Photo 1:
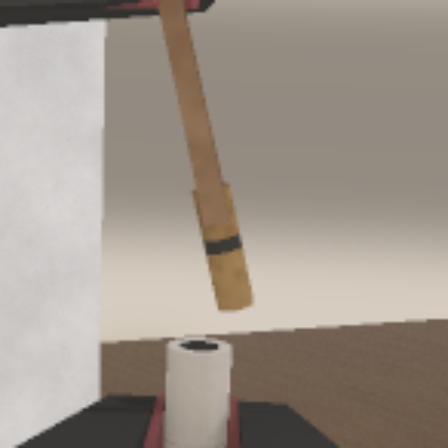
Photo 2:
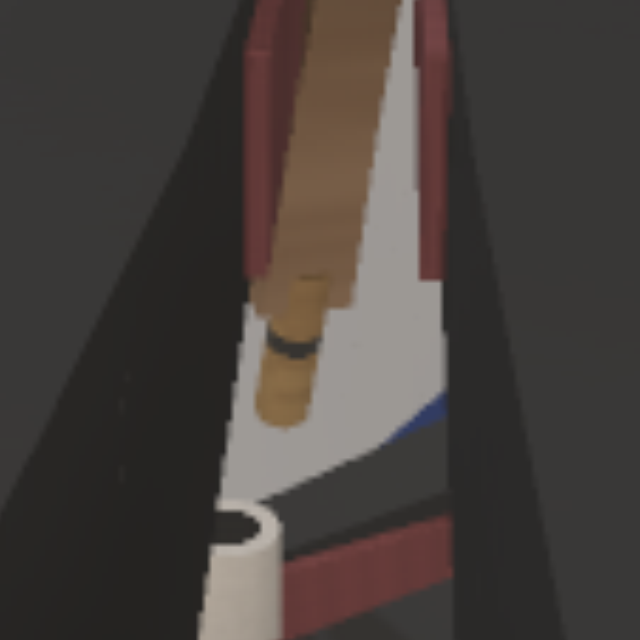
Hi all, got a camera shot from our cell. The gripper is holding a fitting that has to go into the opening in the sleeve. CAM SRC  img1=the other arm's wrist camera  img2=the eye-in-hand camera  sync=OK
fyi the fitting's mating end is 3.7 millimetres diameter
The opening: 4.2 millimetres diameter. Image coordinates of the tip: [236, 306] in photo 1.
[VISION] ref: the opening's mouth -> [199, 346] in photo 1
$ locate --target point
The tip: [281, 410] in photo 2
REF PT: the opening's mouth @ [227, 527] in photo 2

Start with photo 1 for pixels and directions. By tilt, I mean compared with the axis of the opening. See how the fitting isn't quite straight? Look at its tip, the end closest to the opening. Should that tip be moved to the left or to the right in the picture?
Left
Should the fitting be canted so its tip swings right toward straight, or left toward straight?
Left
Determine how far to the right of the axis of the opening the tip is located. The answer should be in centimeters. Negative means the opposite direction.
0.3
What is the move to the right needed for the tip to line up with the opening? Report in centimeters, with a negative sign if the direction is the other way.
-0.3
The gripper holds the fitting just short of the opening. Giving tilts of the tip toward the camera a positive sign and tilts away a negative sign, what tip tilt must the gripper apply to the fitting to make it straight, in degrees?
+2°
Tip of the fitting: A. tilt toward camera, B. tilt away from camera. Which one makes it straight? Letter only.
A
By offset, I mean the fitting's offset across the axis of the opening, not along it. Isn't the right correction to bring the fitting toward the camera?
No
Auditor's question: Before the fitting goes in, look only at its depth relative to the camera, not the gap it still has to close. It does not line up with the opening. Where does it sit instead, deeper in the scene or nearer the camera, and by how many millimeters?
Nearer the camera, 5 mm
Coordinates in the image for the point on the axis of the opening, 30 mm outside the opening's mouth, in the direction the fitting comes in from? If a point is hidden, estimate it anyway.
[214, 47]
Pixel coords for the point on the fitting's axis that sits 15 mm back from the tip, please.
[203, 156]
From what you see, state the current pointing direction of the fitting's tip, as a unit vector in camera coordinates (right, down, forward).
[0.22, 0.93, 0.29]
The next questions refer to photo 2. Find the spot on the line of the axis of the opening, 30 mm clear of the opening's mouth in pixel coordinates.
[229, 82]
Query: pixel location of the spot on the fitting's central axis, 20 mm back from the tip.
[323, 159]
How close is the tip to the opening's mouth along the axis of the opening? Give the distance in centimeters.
0.6 cm
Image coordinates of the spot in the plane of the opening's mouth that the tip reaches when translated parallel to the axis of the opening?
[280, 487]
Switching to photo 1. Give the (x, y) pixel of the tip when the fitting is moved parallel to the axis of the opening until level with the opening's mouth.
[232, 360]
